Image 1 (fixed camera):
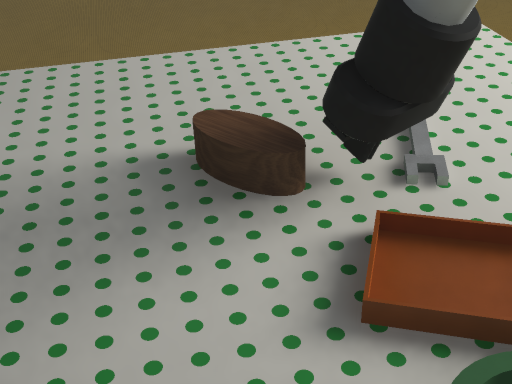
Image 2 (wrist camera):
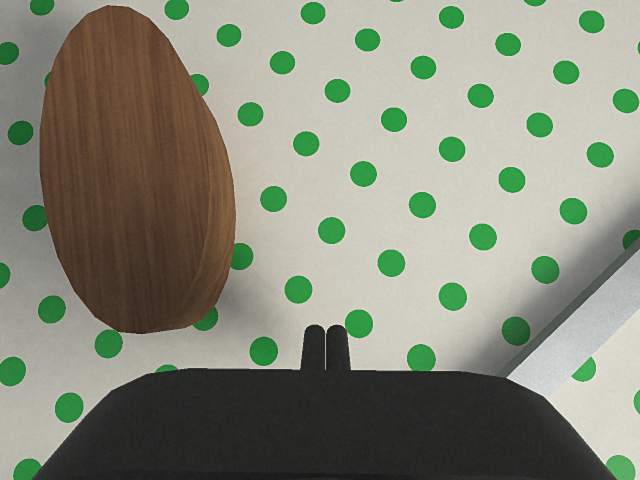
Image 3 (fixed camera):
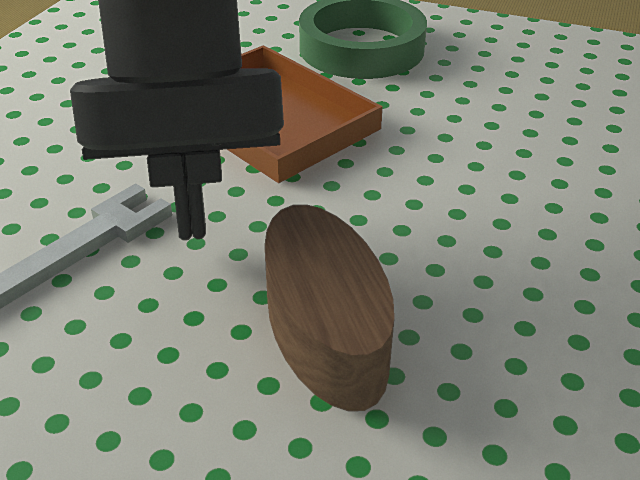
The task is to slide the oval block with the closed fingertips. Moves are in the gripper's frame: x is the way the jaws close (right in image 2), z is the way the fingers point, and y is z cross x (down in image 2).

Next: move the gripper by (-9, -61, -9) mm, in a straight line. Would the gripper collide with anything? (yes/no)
no

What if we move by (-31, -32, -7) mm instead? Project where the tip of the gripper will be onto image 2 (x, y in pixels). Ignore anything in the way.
(220, 269)

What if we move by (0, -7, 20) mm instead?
(325, 312)

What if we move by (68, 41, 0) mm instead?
(521, 464)
